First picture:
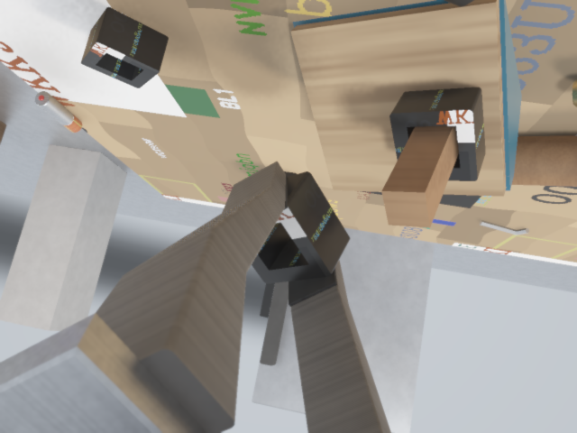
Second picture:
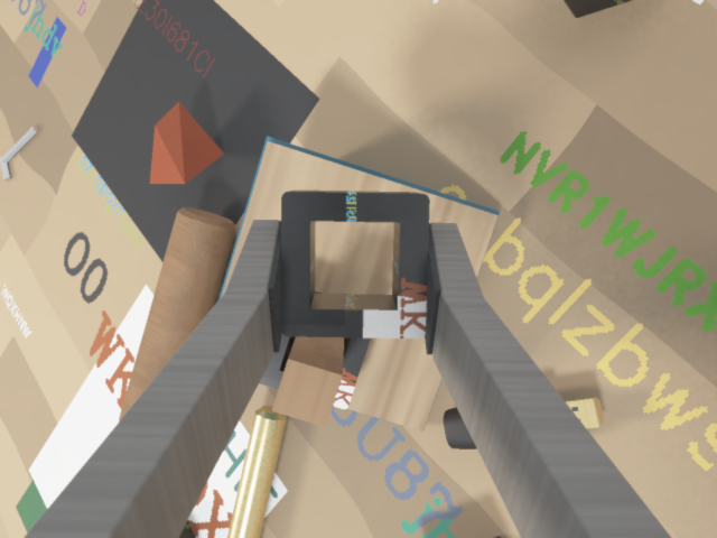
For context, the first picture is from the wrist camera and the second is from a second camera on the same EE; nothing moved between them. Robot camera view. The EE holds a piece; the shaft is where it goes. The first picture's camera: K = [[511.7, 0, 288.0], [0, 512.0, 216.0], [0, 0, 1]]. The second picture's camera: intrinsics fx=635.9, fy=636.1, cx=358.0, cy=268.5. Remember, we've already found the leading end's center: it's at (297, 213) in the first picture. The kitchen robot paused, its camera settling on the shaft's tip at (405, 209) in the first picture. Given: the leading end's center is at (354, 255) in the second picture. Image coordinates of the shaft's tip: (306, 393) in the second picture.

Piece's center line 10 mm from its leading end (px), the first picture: (284, 232)
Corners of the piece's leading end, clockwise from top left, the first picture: (245, 188), (309, 169), (351, 239), (287, 250)
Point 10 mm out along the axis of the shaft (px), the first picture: (396, 229)
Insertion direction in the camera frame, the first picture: [0.42, -0.61, 0.67]
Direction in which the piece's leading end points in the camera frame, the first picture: [0.42, -0.61, 0.67]
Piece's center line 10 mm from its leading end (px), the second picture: (354, 261)
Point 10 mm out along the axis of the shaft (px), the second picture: (303, 407)
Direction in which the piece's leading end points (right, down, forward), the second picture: [-0.01, -0.14, 0.99]
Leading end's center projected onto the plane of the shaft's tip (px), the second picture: (354, 252)
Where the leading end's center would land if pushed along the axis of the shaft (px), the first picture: (304, 203)
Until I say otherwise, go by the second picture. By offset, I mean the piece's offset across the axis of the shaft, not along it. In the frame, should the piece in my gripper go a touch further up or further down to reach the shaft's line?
down
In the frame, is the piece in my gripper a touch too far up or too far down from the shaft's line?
up
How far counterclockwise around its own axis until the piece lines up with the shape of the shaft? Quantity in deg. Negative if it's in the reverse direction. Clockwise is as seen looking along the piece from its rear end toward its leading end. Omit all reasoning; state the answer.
-17
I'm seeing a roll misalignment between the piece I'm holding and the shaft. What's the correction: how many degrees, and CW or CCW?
17° CW
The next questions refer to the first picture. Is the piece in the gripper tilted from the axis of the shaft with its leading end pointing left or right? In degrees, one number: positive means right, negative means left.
0
